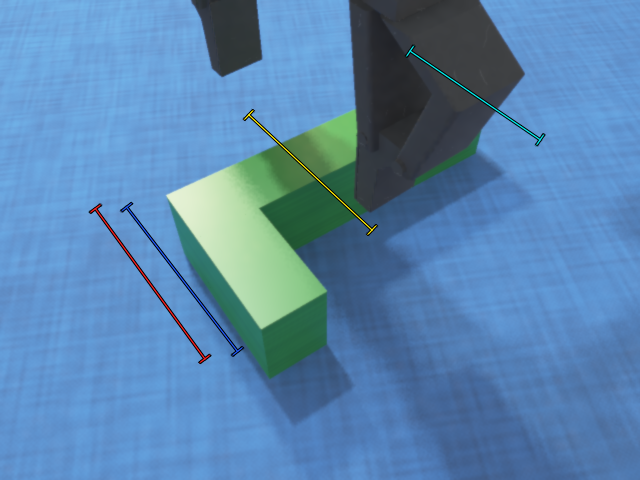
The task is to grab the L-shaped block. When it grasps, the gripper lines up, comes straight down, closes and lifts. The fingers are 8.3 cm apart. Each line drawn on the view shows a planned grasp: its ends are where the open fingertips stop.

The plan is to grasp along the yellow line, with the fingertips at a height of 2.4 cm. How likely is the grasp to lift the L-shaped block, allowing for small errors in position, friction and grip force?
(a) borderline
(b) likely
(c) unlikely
b

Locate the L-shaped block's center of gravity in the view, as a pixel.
(324, 197)
